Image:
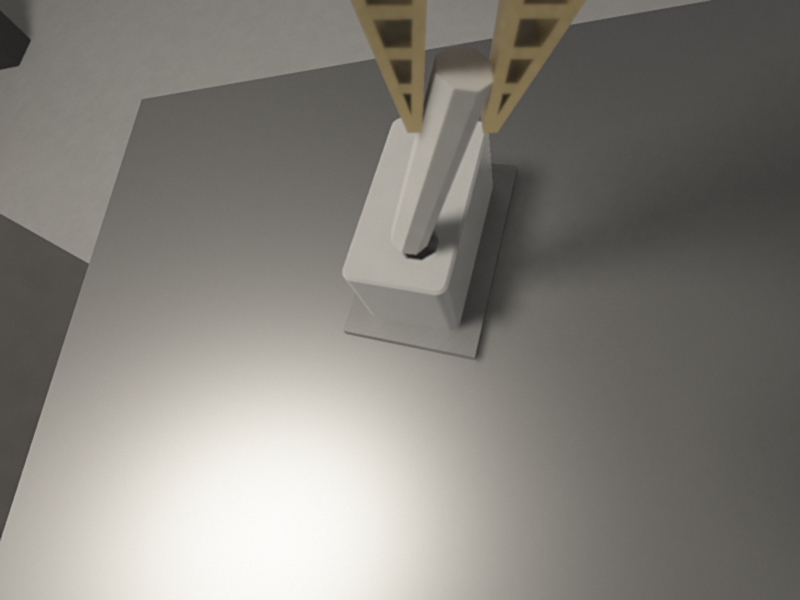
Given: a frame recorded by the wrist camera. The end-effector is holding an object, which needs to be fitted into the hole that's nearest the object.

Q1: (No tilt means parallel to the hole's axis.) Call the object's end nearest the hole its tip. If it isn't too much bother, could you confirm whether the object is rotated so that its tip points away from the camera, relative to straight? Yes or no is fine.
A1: Yes
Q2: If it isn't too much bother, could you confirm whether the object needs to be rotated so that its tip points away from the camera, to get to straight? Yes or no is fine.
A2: No
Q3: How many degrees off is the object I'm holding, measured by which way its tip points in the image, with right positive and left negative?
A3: -20°
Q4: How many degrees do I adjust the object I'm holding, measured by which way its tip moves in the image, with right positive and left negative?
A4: 20°
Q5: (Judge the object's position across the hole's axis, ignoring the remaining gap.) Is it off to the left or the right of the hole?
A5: left
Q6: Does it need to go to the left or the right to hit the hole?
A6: right
